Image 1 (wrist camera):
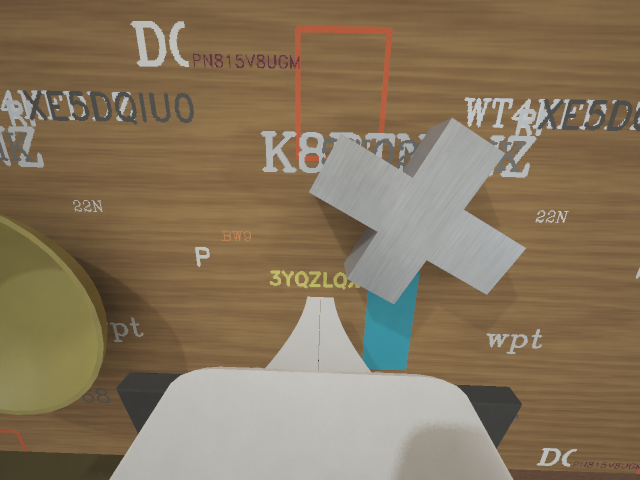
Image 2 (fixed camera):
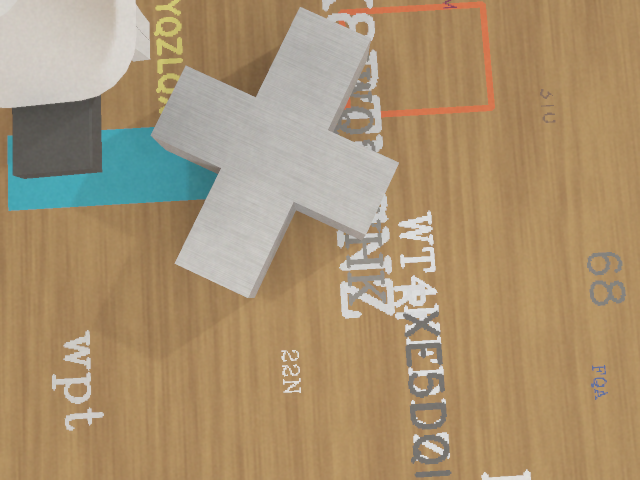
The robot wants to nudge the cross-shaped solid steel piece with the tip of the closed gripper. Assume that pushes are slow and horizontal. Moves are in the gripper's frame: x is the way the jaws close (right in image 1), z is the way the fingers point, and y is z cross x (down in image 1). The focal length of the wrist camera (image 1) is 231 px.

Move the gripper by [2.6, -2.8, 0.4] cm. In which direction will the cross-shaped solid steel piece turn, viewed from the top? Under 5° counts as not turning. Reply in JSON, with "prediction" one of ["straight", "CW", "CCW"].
{"prediction": "straight"}

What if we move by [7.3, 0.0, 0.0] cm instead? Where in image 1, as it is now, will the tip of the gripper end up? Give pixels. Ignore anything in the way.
[456, 305]
